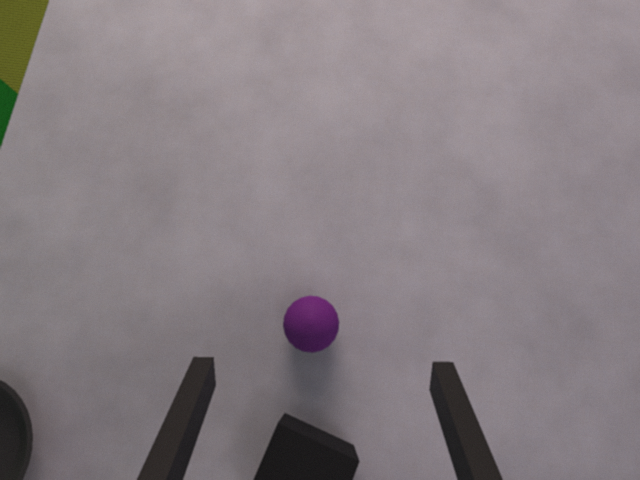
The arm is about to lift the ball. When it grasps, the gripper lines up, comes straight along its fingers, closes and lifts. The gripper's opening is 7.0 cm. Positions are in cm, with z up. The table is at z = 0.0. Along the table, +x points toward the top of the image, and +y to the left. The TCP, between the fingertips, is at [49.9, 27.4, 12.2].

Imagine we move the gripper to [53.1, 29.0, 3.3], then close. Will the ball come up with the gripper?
No.

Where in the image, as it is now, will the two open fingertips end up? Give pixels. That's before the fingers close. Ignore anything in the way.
[226, 303] and [358, 305]

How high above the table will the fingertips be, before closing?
3.3 cm
